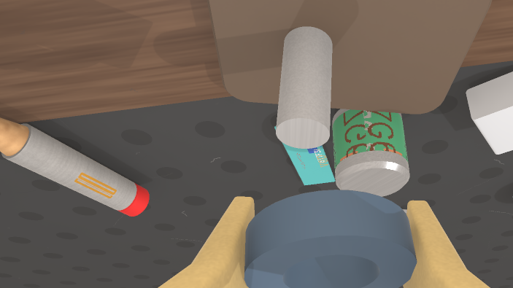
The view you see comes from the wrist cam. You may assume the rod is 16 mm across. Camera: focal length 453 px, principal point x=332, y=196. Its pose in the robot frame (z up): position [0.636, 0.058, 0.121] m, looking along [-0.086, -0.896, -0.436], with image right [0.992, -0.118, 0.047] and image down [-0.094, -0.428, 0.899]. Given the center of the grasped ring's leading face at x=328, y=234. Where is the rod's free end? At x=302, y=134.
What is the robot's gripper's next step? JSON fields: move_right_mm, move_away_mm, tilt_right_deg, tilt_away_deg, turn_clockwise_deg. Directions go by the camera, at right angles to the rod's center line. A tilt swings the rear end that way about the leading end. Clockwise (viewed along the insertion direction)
{"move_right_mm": -7.5, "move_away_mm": 20.6, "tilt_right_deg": -5, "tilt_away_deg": 7, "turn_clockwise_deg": 0}
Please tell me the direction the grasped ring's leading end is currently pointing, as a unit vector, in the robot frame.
[-0.04, -0.12, -0.99]
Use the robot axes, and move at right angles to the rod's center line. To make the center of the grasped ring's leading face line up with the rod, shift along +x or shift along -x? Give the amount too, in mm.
11.0 mm -x
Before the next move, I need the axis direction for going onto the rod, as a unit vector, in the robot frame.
[0.07, -0.01, -1.00]
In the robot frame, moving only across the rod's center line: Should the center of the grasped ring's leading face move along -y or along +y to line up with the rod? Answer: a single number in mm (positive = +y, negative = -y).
-18.9
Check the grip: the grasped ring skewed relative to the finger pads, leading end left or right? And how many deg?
5 degrees left
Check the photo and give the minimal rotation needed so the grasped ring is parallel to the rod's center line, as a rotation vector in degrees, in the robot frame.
[6, -6, 1]
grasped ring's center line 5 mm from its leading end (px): x=329, y=255
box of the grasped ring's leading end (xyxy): [245, 189, 408, 268]
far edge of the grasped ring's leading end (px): x=325, y=268
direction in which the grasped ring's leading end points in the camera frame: [-0.08, -0.84, 0.54]
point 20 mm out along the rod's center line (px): x=299, y=194
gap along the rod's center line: 39.5 mm
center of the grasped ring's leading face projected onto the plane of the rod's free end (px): x=332, y=90
